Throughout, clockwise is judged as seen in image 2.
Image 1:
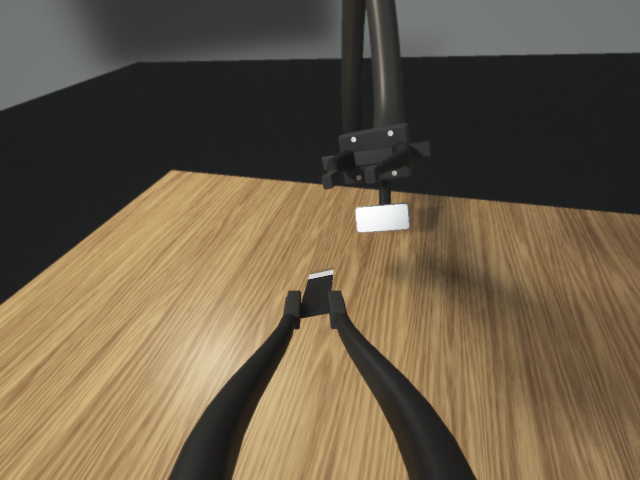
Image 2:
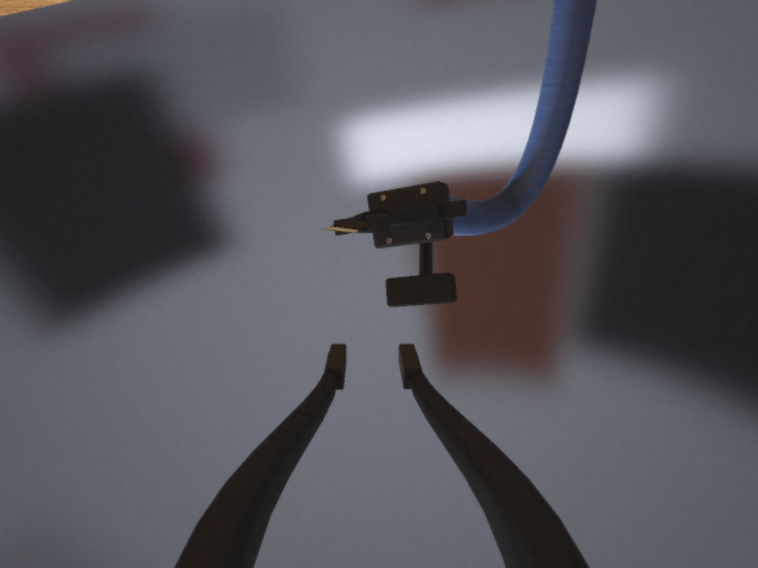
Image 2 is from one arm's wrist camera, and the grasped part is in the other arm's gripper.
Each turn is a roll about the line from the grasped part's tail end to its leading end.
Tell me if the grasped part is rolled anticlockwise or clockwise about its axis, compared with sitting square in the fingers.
Clockwise

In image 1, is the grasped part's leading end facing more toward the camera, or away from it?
Away
